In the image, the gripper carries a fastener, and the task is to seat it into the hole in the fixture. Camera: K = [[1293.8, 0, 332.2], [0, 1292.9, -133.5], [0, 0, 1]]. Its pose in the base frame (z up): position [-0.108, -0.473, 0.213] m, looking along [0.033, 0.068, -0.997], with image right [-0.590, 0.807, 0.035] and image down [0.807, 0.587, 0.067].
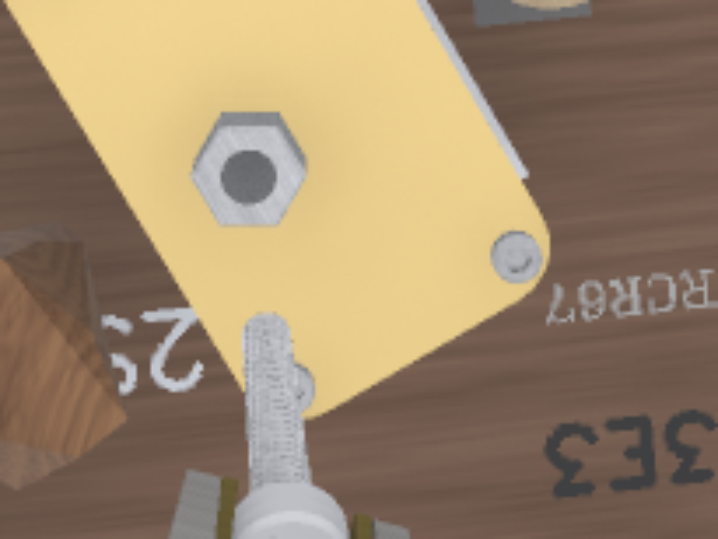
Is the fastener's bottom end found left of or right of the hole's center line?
Right
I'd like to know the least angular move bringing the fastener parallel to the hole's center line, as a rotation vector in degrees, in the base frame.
[6, -2, 0]
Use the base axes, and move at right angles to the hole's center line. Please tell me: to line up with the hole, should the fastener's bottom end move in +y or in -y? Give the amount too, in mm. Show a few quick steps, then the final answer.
Move right ≈ -3.3 mm, along [-0.54, 0.84, 0.00]
Move away from the camera ≈ -17.3 mm, along [0.84, 0.54, 0.00]
y: -3.3 × 0.84 + -17.3 × 0.54 = -12.1 mm
Answer: -y, 12.1 mm
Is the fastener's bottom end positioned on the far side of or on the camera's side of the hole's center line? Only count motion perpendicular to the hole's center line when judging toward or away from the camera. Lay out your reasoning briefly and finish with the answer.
Tip at (266, 333), hole at (248, 177)
Gap along the axis ≈ 5.1 mm
Pushed straight in, it lands at (266, 316)
Its miss has a component of 137.9 px away from the camera
Scale that way ≈ 7.96 px/mm
Offset = 137.9 / 7.96 = 17.3 mm
Answer: Far side
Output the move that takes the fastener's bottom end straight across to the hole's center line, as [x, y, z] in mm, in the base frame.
[-12.9, -12.0, 0.0]
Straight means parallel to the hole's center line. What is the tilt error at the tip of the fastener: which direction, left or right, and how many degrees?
Left, 4°
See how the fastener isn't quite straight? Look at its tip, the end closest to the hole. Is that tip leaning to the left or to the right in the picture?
Left
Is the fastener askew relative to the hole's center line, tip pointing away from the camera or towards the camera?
Towards
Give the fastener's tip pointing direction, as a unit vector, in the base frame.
[-0.04, -0.11, -0.99]
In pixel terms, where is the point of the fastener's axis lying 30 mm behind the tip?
(281, 494)
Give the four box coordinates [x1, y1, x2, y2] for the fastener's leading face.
[242, 311, 289, 356]
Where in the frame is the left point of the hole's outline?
(220, 175)
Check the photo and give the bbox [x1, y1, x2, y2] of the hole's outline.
[220, 149, 276, 204]
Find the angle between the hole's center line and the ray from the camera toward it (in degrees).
17°
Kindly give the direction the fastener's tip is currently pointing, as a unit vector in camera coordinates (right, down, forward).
[-0.10, -0.16, 0.98]
